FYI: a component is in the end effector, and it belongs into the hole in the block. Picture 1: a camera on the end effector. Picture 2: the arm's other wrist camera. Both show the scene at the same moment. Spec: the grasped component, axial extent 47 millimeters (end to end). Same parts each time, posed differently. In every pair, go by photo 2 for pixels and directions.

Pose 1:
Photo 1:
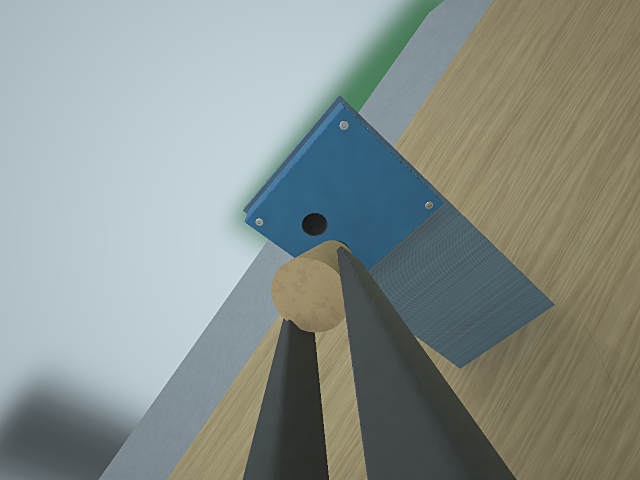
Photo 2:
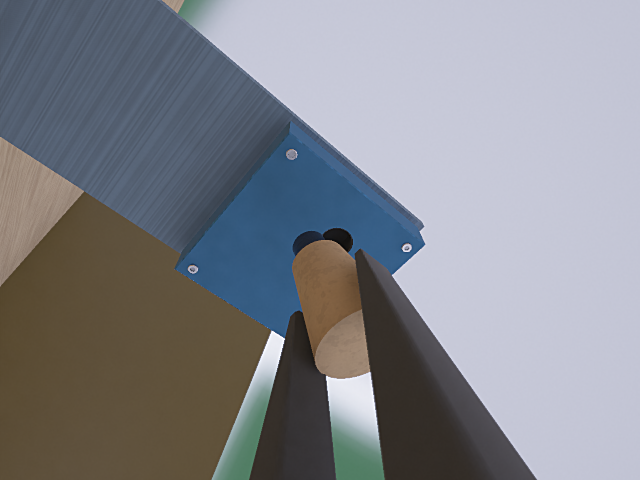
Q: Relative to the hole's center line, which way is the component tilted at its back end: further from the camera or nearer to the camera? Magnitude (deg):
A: further, 11°
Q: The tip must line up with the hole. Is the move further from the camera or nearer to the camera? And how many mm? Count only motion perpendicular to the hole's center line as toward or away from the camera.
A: further, 8.5 mm
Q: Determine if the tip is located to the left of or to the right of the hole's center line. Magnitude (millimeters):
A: left, 10.4 mm
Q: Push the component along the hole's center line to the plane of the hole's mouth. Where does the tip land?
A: (307, 225)
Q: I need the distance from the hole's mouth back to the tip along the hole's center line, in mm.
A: 14.5 mm

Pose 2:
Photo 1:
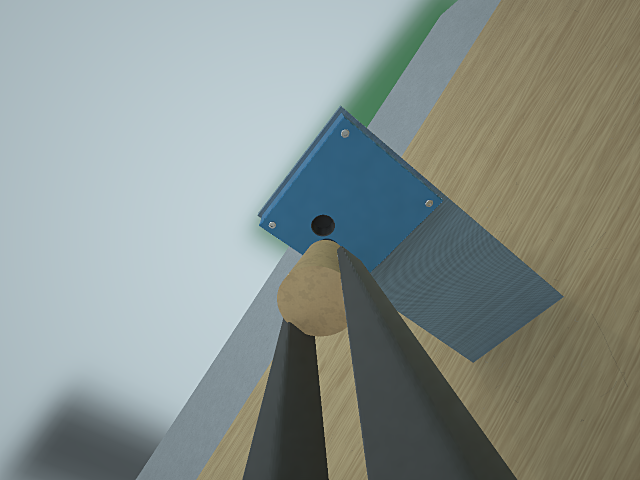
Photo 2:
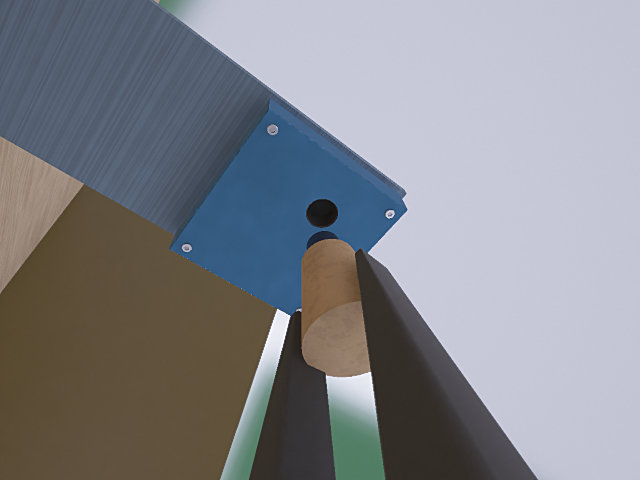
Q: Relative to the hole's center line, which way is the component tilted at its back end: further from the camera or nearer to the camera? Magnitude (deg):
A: further, 5°
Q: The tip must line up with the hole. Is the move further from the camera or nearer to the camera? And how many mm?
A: further, 0.9 mm
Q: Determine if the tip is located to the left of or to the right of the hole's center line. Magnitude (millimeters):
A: left, 1.4 mm
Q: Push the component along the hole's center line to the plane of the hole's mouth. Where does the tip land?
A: (318, 212)
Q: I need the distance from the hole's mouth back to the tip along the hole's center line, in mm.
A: 25.7 mm

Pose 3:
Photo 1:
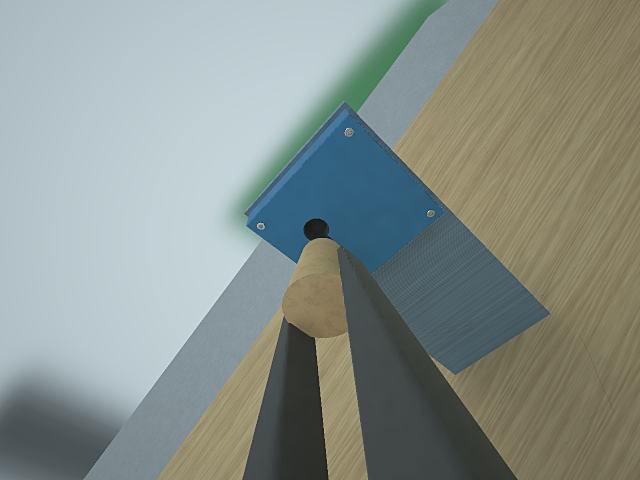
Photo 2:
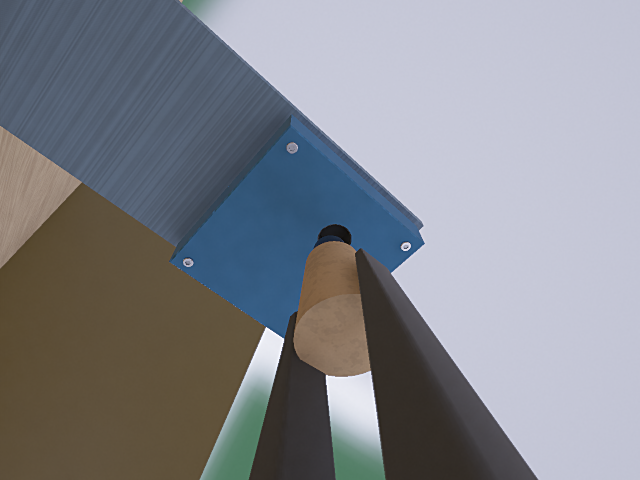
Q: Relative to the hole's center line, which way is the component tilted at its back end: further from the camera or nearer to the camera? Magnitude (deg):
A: further, 1°
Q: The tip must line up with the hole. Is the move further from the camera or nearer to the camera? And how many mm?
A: further, 2.5 mm
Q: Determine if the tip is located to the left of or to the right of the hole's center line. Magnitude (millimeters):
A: left, 2.2 mm
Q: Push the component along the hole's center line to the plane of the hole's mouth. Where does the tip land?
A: (328, 234)
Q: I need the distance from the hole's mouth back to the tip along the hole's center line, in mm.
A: 11.5 mm
